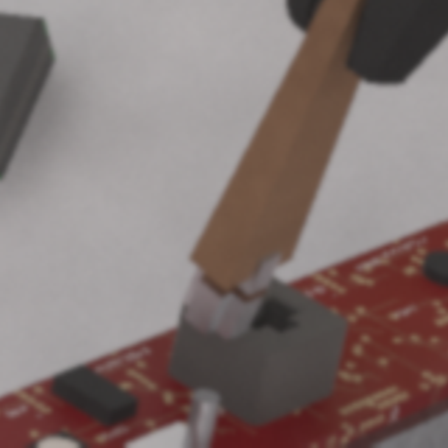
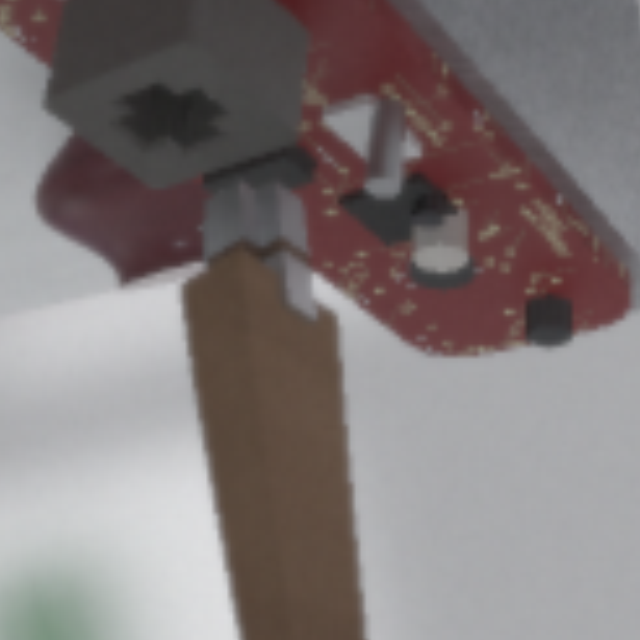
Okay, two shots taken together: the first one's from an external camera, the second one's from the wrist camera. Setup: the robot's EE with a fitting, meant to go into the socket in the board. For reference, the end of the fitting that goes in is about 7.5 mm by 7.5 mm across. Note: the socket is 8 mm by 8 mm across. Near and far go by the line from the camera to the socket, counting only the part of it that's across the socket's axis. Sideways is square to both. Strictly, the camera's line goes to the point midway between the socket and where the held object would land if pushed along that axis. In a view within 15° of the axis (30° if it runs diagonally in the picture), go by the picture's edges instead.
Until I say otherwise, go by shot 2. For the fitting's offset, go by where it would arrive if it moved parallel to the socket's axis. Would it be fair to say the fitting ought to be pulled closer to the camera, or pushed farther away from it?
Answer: pulled
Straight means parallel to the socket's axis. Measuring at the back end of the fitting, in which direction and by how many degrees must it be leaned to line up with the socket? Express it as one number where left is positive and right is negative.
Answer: +9°
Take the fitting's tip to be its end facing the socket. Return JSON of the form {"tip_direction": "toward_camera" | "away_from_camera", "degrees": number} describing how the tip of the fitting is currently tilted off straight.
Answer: {"tip_direction": "away_from_camera", "degrees": 8}
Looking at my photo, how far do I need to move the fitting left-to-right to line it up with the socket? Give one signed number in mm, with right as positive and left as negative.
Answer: -7.0 mm
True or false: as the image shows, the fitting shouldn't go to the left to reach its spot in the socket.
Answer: False
